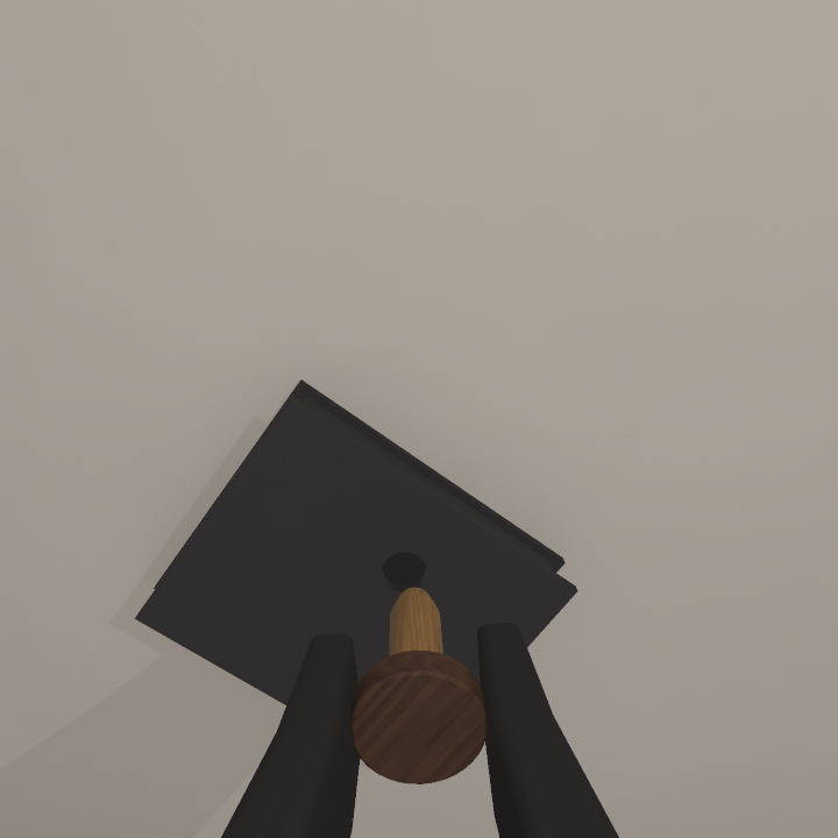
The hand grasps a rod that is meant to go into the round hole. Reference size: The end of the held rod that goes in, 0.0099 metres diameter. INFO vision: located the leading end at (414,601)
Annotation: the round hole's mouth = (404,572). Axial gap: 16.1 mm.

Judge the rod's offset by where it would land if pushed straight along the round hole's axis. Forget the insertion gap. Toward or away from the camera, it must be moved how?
Away from the camera
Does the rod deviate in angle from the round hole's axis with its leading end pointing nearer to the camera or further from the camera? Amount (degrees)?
0°
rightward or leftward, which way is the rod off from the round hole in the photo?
rightward
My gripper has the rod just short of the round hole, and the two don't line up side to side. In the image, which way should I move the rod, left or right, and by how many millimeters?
Left, 2.1 mm
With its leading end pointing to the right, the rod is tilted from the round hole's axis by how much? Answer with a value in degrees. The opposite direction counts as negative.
0
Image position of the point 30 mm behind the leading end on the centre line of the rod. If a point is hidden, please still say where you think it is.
(417,699)
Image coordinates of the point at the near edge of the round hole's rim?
(403,552)
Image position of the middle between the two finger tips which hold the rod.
(419,681)
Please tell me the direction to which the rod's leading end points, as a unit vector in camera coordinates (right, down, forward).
[-0.03, -0.30, 0.95]
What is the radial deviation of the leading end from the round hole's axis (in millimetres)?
3.0 mm
